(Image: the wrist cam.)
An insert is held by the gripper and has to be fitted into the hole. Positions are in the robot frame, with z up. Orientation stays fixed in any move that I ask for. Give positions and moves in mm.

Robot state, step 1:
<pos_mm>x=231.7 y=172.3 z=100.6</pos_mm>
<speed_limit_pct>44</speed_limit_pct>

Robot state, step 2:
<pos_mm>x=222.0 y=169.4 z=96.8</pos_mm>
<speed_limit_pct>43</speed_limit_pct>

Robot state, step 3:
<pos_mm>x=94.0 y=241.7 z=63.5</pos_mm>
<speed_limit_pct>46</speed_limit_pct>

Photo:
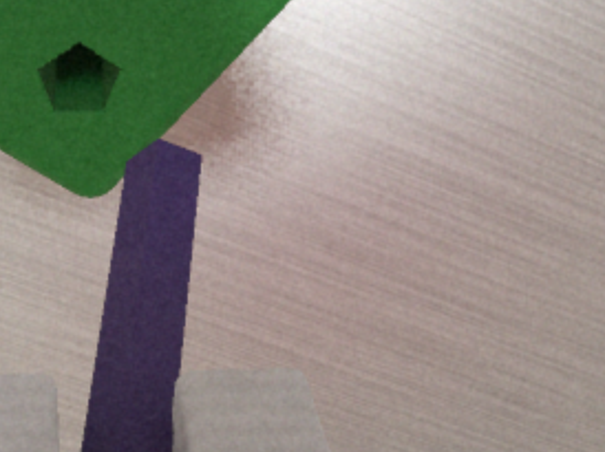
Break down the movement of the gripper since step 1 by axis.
x=-137.7 y=69.4 z=-37.1

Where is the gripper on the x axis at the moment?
94.0

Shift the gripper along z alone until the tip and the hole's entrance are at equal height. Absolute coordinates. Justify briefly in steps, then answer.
Now at x=94.0 y=241.7 z=63.5
Move by x=0.0 y=0.0 z=-12.7
x: 94.0 + 0.0 = 94.0
y: 241.7 + 0.0 = 241.7
z: 63.5 - 12.7 = 50.8
So: x=94.0 y=241.7 z=50.8
